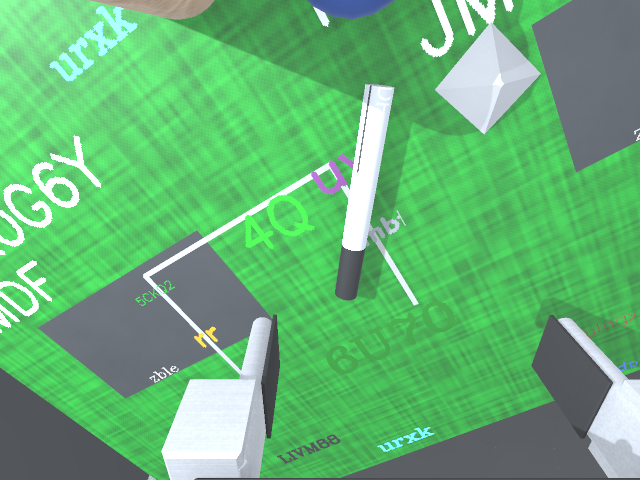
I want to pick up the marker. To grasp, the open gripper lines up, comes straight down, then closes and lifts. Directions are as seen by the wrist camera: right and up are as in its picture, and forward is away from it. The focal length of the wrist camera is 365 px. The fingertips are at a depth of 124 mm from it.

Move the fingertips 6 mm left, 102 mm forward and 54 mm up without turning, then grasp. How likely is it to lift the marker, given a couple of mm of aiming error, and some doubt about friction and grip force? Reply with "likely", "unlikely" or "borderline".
unlikely

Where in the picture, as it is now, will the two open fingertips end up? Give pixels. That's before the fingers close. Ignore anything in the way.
(287, 208) and (430, 208)

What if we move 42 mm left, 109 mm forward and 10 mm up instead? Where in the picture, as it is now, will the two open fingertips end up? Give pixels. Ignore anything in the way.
(232, 278) and (372, 278)

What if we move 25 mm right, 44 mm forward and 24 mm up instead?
(343, 262) and (536, 263)

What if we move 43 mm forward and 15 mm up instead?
(289, 281) and (483, 282)

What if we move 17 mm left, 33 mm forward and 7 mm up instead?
(248, 303) and (454, 303)
